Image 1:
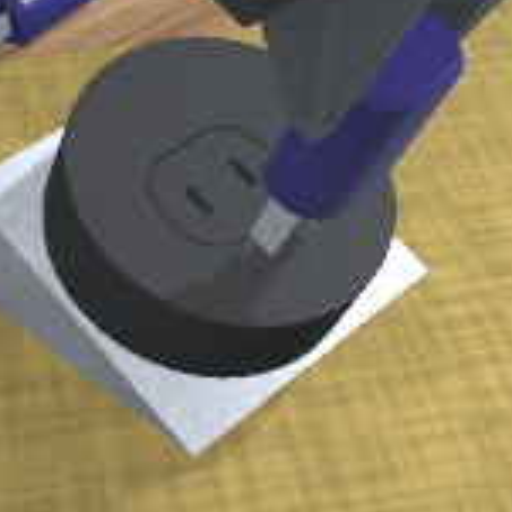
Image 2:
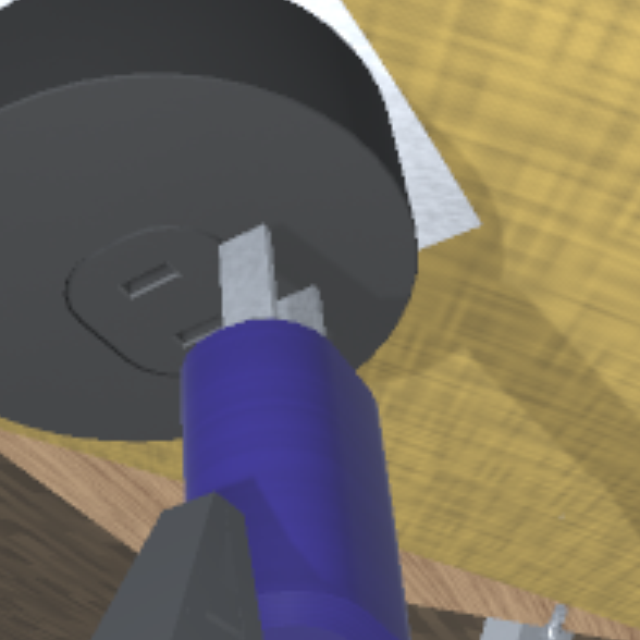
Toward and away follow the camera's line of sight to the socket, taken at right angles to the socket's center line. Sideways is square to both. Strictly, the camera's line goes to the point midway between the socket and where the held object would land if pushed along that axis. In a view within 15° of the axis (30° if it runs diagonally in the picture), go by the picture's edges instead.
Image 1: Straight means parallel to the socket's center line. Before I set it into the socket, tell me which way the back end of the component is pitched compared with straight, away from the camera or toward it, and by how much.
Away from the camera by 2°

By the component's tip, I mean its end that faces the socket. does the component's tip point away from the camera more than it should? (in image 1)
no

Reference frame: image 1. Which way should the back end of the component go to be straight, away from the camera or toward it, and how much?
Toward the camera, 2 degrees.

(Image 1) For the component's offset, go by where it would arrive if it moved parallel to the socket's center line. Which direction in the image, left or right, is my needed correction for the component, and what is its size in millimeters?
Left, 15.1 mm

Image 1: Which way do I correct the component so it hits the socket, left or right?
left

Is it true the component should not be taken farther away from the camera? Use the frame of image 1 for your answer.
No
